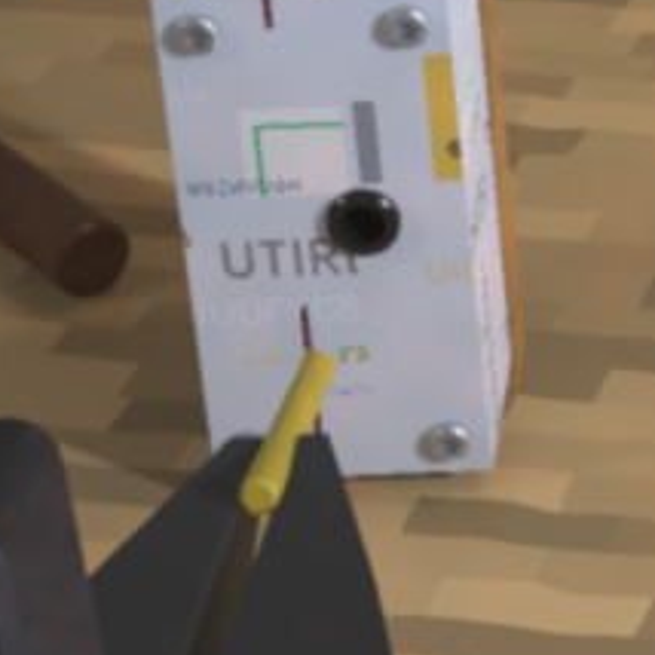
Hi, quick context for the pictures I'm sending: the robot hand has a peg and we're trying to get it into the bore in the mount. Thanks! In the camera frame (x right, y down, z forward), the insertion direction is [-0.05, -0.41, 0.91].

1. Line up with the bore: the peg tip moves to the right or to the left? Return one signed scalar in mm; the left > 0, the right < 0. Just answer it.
-1.1
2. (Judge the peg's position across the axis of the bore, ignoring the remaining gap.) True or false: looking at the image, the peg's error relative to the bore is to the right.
False
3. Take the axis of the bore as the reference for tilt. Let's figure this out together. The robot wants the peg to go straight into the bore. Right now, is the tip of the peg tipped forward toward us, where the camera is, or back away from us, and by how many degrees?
Back away from us, 16.8 degrees.
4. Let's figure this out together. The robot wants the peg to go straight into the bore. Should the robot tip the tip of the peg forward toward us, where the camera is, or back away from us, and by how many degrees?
Forward toward us, 16.8 degrees.
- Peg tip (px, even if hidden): (318, 367)
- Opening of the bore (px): (362, 226)
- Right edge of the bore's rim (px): (384, 231)
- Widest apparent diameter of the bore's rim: 46 px
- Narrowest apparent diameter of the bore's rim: 39 px
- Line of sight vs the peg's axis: 17.7 degrees
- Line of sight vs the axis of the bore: 31.9 degrees
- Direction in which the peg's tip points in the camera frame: [-0.08, -0.12, 0.99]
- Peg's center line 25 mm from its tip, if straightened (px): (289, 481)
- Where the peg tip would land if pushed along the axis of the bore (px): (351, 233)
